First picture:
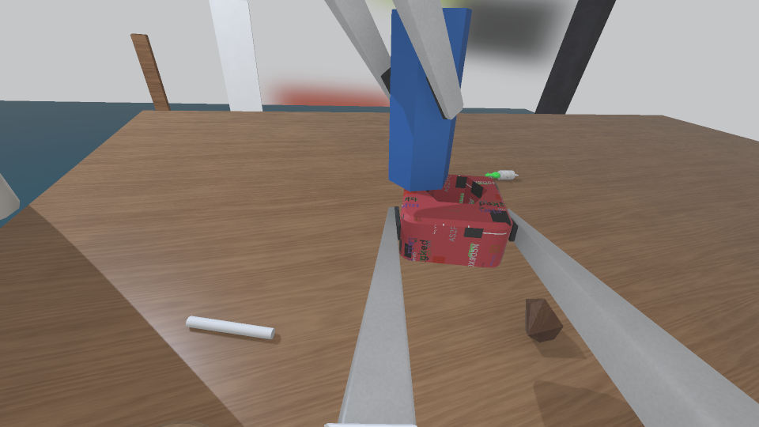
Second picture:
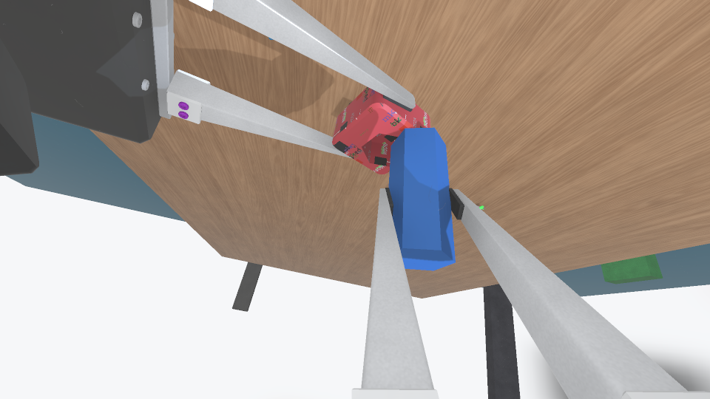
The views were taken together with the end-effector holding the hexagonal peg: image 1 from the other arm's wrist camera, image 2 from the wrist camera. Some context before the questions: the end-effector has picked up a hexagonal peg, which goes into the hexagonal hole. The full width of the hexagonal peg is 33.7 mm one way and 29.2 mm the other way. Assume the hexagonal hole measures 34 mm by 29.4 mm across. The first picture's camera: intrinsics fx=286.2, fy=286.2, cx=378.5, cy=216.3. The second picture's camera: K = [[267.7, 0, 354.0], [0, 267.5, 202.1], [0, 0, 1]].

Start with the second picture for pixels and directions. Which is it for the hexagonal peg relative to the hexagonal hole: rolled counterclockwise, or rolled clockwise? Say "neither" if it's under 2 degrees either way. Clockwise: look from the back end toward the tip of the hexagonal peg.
counterclockwise
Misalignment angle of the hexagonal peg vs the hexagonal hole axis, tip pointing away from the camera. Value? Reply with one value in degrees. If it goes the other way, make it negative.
0
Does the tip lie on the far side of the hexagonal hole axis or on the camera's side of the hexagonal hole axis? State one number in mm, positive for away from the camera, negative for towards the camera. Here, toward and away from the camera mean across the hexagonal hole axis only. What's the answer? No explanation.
-5.8
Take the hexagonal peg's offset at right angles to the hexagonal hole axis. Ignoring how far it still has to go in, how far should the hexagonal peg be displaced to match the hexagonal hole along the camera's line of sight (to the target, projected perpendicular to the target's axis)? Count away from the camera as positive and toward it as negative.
+5.8 mm
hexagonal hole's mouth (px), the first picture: (453, 188)
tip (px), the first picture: (418, 177)
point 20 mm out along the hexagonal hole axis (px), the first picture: (459, 151)
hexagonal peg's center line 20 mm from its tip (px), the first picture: (421, 142)
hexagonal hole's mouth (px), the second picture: (386, 151)
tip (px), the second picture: (418, 145)
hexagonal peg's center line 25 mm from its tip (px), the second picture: (418, 177)
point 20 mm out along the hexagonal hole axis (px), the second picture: (385, 175)
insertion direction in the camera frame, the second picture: [0.11, -0.85, 0.51]
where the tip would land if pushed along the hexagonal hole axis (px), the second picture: (418, 145)
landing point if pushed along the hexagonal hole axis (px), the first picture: (418, 178)
